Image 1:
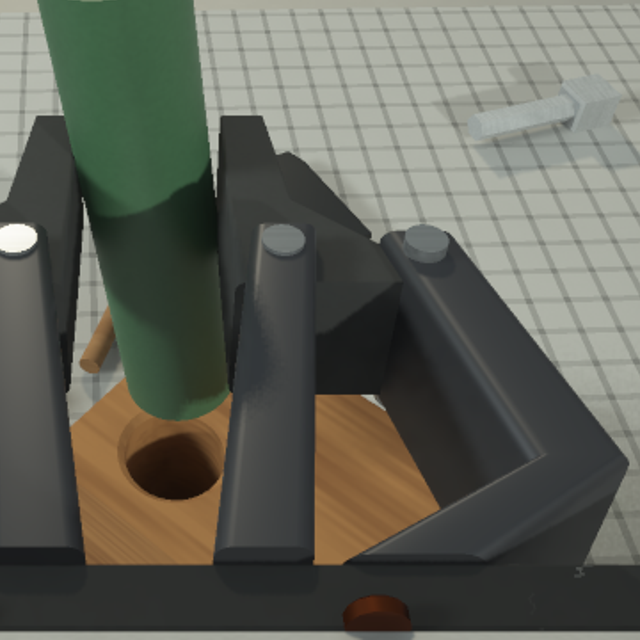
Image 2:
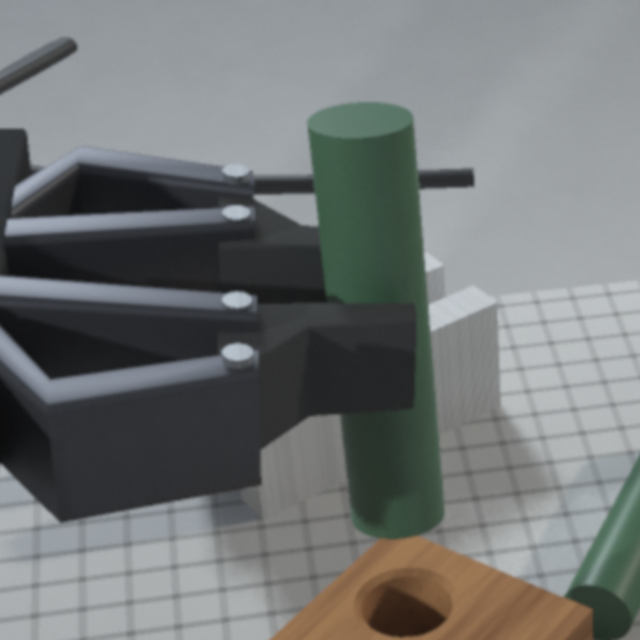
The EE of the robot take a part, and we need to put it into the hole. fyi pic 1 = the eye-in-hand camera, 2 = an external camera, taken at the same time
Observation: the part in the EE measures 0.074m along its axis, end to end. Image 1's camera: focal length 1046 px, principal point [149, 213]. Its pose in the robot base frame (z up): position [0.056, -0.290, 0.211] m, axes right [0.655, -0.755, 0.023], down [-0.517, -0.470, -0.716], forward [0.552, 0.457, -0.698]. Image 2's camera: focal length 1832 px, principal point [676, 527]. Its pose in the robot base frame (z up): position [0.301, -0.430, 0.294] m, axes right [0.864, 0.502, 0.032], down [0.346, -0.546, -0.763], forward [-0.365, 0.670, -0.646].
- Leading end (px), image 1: [180, 375]
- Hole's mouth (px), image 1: [175, 451]
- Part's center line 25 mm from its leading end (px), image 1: [162, 267]
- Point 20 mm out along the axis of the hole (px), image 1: [180, 380]
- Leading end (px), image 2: [398, 514]
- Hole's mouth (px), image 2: [406, 601]
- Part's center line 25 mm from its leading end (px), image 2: [386, 392]
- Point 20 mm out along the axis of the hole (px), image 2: [399, 520]
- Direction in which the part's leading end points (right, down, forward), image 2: [0.00, 0.85, 0.53]
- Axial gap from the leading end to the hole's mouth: 21.5 mm
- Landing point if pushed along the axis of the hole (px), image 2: [405, 601]
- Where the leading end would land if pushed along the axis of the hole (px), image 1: [175, 452]
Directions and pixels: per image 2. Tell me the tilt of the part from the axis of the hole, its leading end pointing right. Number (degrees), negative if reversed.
0.5
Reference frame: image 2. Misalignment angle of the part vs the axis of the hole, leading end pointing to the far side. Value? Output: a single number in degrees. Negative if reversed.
-8.5
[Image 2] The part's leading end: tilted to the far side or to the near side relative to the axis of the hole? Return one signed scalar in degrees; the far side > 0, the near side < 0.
-8.5
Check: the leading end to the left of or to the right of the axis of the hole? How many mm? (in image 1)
0.0 mm
